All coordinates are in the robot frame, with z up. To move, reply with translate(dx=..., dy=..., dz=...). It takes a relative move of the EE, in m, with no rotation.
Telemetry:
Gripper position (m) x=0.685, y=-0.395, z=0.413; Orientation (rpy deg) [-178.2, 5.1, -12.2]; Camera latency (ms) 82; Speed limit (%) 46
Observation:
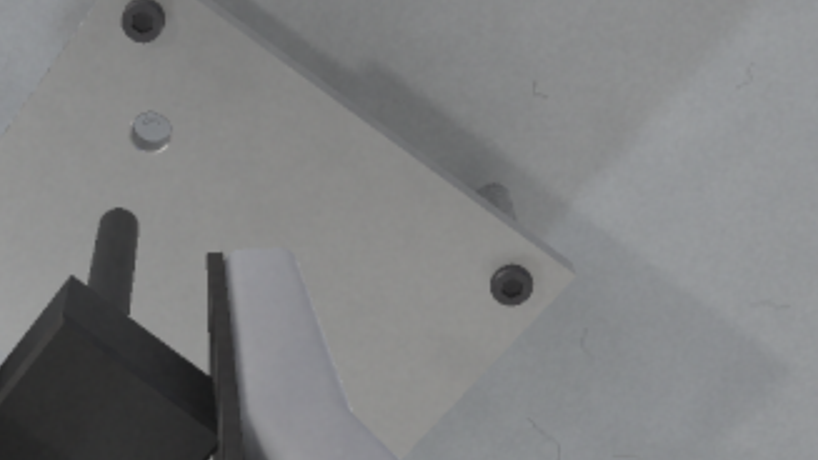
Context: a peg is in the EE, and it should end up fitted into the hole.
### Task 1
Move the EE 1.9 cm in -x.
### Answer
translate(dx=-0.019, dy=0.000, dz=0.000)
